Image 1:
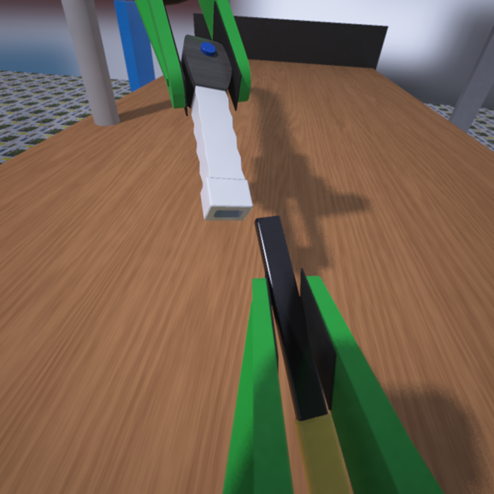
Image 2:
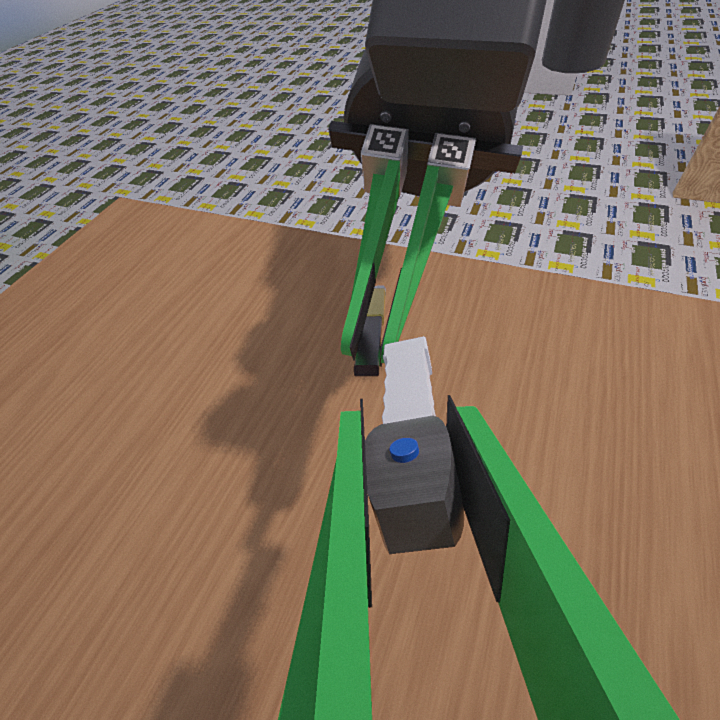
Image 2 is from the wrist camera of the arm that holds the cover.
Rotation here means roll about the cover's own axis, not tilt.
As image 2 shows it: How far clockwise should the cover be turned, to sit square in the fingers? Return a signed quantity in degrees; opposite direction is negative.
+13

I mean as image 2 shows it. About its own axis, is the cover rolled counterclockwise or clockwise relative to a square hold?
counterclockwise

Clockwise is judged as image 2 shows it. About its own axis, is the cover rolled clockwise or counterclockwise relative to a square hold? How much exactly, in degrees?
counterclockwise, 13°

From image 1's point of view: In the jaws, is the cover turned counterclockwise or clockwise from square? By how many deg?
clockwise, 13°

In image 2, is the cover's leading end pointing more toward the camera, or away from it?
away
